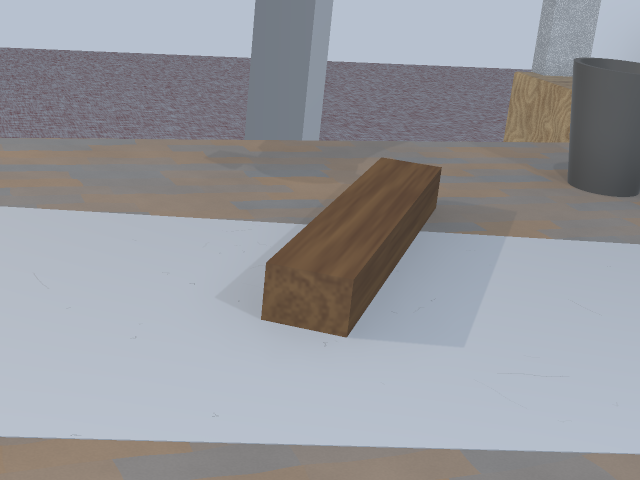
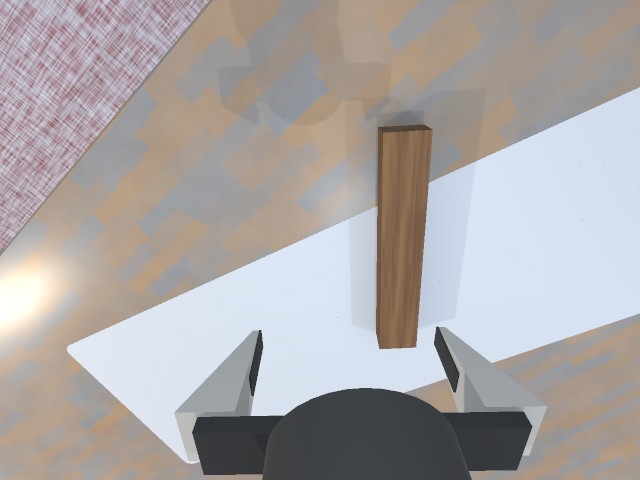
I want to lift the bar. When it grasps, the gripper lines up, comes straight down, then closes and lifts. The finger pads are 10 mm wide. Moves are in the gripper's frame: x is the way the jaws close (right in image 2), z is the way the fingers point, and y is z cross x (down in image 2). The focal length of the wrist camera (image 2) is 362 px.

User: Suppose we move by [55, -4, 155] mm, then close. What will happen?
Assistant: It's held firmly, and lifts cleanly.

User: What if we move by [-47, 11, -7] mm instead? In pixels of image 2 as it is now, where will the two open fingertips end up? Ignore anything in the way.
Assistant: [152, 371] and [325, 368]

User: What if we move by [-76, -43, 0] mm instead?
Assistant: [52, 253] and [247, 249]
